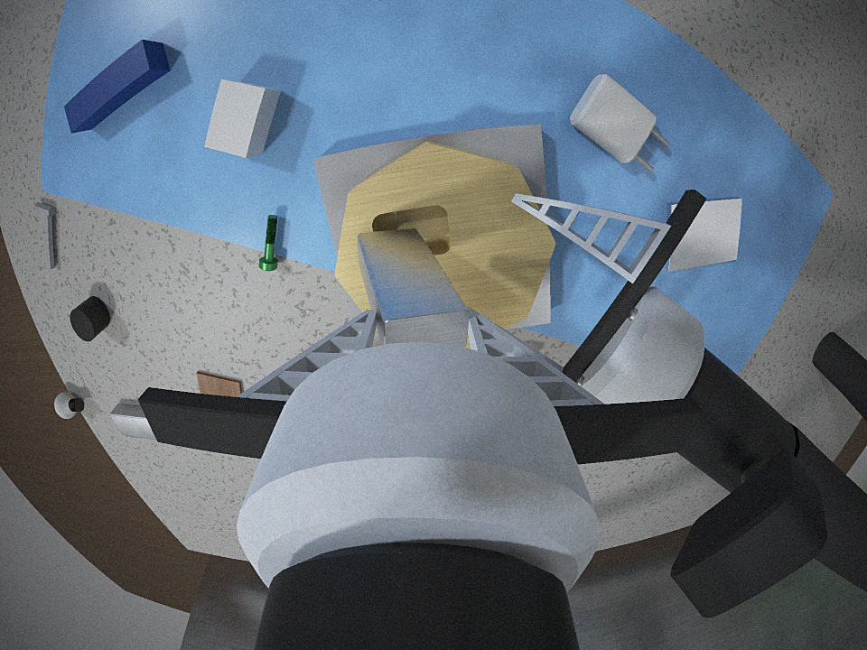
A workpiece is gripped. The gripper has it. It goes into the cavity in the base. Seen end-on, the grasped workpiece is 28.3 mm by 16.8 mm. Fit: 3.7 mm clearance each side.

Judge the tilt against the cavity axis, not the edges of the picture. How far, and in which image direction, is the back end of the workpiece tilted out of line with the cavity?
16.6° to the right
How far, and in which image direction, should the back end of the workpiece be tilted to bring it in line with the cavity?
16.6° to the left
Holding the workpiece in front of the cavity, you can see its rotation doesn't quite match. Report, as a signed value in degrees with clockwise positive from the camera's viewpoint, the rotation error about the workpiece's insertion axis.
+10.4 degrees
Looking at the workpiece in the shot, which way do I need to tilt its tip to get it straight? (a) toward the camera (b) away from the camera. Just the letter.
b
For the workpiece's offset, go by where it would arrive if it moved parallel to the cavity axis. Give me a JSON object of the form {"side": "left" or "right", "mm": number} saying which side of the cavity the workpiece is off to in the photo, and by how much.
{"side": "left", "mm": 10.0}
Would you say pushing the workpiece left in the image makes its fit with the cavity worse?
Yes
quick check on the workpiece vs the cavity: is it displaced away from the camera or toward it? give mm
away from the camera, 6.8 mm
